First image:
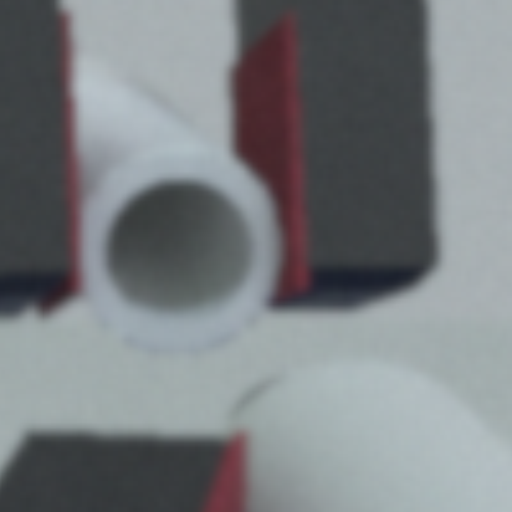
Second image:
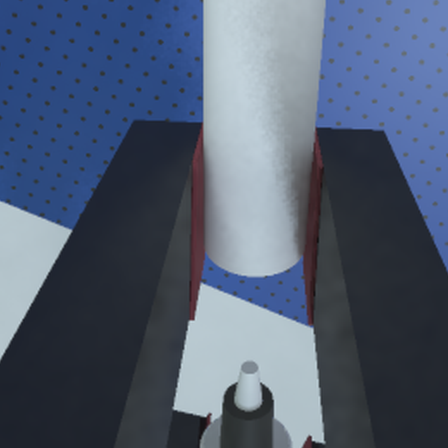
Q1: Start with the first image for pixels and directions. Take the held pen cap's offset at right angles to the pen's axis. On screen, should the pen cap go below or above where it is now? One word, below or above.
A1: below
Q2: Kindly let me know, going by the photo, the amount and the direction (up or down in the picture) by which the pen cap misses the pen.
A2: Up, 3 mm
